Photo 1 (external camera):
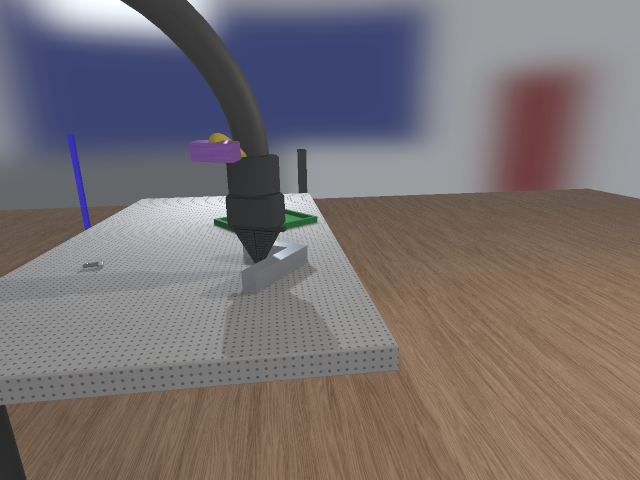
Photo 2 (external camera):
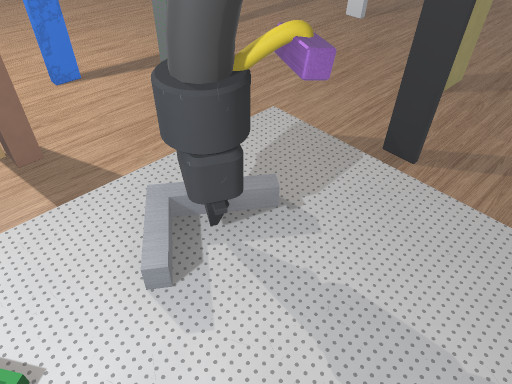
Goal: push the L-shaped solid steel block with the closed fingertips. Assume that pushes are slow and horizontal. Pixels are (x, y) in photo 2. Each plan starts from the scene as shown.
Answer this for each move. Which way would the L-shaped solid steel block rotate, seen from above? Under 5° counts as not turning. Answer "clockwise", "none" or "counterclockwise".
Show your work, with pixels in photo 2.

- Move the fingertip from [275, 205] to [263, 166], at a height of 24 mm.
Center of mass: [193, 212]
Looking along the push, its line passes 83 mm right of the center of mass.
Pushing on the right turns it counterclockwise.
Answer: counterclockwise

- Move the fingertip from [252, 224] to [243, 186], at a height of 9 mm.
Center of mass: [193, 212]
Looking along the push, its line passes 58 mm right of the center of mass.
Pushing on the right turns it counterclockwise.
Answer: counterclockwise

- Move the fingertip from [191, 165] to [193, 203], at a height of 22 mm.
Center of mass: [193, 212]
Looking along the push, its line passes 1 mm left of the center of mass.
That leaves almost no lever to turn it.
Answer: none

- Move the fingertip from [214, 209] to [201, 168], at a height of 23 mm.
Center of mass: [193, 212]
Looking along the push, its line passes 20 mm right of the center of mass.
Pushing on the right turns it counterclockwise.
Answer: counterclockwise

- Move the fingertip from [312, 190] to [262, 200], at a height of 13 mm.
Center of mass: [193, 212]
Looking along the push, its line passes 1 mm left of the center of mass.
That leaves almost no lever to turn it.
Answer: none

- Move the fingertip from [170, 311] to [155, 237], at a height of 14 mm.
Center of mass: [193, 212]
Looking along the push, its line passes 43 mm left of the center of mass.
Pushing on the left turns it clockwise.
Answer: clockwise

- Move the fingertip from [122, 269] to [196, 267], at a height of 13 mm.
Center of mass: [193, 212]
Looking along the push, its line passes 71 mm right of the center of mass.
Pushing on the right turns it counterclockwise.
Answer: counterclockwise

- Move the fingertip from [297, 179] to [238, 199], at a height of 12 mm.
Center of mass: [193, 212]
Looking along the push, its line passes 2 mm left of the center of mass.
That leaves almost no lever to turn it.
Answer: none
